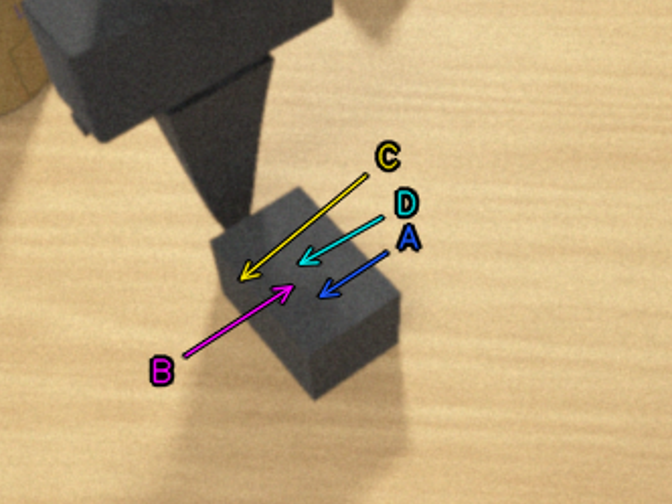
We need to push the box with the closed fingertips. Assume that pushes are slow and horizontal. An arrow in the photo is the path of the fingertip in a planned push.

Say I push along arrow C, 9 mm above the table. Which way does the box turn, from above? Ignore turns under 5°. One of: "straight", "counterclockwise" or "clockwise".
counterclockwise
